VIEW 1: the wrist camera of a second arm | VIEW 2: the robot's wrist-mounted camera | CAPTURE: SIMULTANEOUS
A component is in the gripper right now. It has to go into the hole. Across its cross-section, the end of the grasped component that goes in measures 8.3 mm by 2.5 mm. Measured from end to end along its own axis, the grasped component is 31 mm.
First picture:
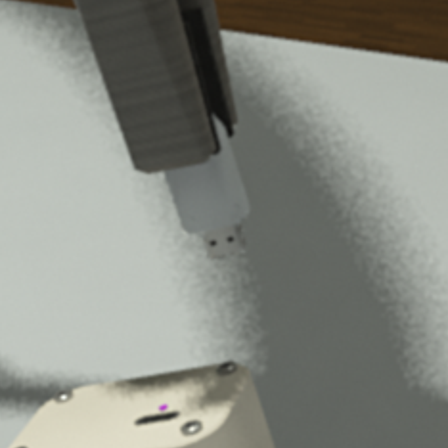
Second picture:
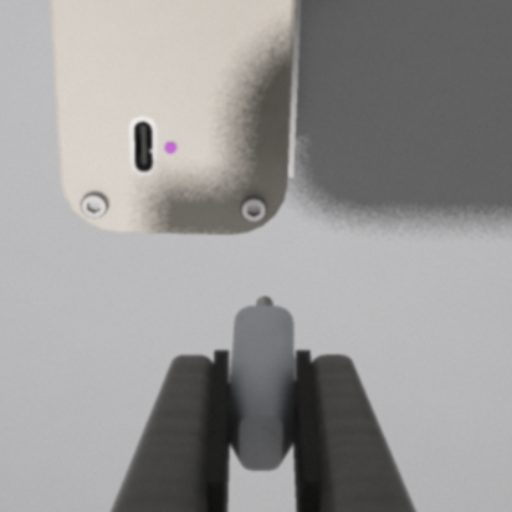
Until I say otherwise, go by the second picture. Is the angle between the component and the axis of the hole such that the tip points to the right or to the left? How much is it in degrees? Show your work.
Tip at (264, 319)
30 mm back along its center line: (261, 439)
If it were straight, that would be at (266, 440)
The difference has a component of 5.8 px to the left
At about 7.98 px/mm, that's 5.8 / 7.98 = 0.7 mm
Its tail end leans asin(0.7 / 30) = 1° that way, so its tip points to the right
Answer: Right, 1°

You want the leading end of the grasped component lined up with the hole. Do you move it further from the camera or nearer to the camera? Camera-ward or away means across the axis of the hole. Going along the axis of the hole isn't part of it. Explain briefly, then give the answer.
The second picture: tip at (264, 319), hole at (143, 146)
The first picture: tip at (228, 253), hole at (157, 418)
Let g be the gap along the axis, d the offset away from the second picture's camera, and s the offset to the right in the second picture
s ≈ 21.0 mm
In the second picture it looks 20.6 mm out along the axis: 0.37 g + 0.92 d - 0.14 s = 20.6
In the first picture it looks 26.4 mm out along the axis: 0.93 g - 0.19 d + 0.33 s = 26.4
Solving: g = 24.2 mm, d = 15.9 mm
Answer: Nearer

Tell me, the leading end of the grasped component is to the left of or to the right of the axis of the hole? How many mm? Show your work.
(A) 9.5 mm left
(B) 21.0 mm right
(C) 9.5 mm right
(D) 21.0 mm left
Tip at (264, 319), hole at (143, 146)
Gap along the axis ≈ 24.4 mm
Pushed straight in, it lands at (263, 246)
Its miss has a component of 128.4 px to the right
Scale that way ≈ 6.11 px/mm
Offset = 128.4 / 6.11 = 21.0 mm
Answer: B

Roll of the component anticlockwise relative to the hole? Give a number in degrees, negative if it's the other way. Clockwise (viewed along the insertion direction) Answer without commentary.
1
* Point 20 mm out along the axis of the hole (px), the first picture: (125, 329)
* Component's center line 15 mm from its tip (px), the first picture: (205, 185)
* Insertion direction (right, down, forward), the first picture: [0.34, 0.88, 0.33]
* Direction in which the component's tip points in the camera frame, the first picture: [0.35, 0.87, 0.35]
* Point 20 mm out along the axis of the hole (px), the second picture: (131, 197)
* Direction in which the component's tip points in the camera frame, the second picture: [-0.02, -0.45, 0.89]
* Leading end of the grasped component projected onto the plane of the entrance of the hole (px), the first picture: (262, 361)

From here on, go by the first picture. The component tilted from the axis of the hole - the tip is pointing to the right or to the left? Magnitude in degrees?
Right, 1°
